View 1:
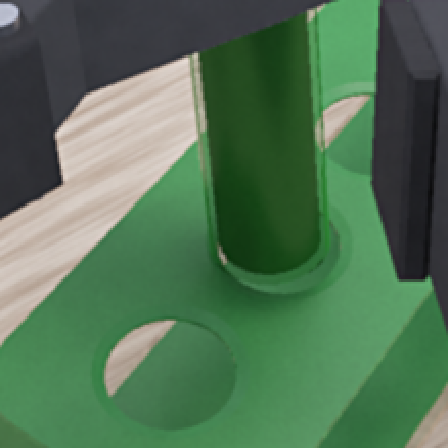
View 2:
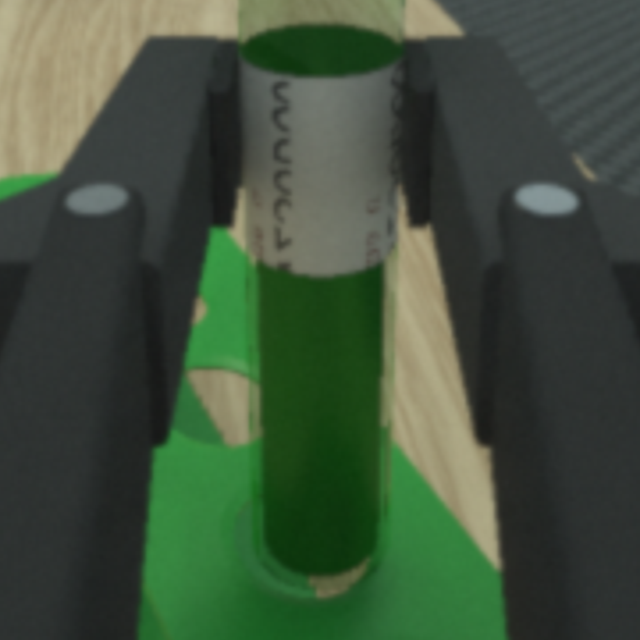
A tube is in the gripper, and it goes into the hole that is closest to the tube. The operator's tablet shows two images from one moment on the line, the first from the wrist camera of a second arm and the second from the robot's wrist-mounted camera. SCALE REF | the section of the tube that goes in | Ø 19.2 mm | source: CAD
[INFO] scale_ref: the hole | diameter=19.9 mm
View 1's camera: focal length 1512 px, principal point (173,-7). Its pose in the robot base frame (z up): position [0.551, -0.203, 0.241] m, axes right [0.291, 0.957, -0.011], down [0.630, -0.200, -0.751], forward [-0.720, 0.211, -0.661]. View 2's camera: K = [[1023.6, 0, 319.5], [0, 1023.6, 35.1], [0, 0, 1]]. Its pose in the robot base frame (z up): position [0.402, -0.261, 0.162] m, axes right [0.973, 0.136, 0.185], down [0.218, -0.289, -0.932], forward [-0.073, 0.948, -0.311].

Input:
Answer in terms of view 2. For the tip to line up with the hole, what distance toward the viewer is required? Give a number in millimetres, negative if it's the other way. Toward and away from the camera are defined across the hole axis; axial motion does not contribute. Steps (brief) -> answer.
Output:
View 2: tip at (321,539), hole at (302,534)
View 1: tip at (270,247), hole at (279,240)
Let g be the gap along the axis, d the offset away from view 2's camera, and s the offset to the right in view 2
s ≈ 2.7 mm
In view 2 it looks 0.0 mm out along the axis: 0.72 g + 0.69 d - 0.01 s = 0.0
In view 1 it looks -1.4 mm across the axis (right is positive): 0.94 d + 0.35 s = -1.4
Solving: g = 2.4 mm, d = -2.5 mm
Final answer: -2.5

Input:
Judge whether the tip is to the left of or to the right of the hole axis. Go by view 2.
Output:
right

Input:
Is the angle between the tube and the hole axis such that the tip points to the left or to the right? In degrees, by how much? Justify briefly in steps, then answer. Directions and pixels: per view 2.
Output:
Tip at (321,539)
50 mm back along its center line: (321,225)
If it were straight, that would be at (394,229)
The difference has a component of 72.3 px to the left
At about 8.02 px/mm, that's 72.3 / 8.02 = 9.0 mm
Its upper end leans asin(9.0 / 50) = 10° that way, so its tip points to the right
Final answer: right, 10 degrees

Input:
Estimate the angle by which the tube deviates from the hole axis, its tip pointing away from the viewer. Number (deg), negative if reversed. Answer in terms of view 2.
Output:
2
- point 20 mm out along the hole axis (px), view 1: (283,156)
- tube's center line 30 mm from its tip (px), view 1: (257,94)
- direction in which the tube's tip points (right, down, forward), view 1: [0.10, 0.84, 0.53]
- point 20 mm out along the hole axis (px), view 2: (328,421)
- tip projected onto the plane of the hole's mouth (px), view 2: (317,553)
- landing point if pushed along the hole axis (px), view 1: (269,256)
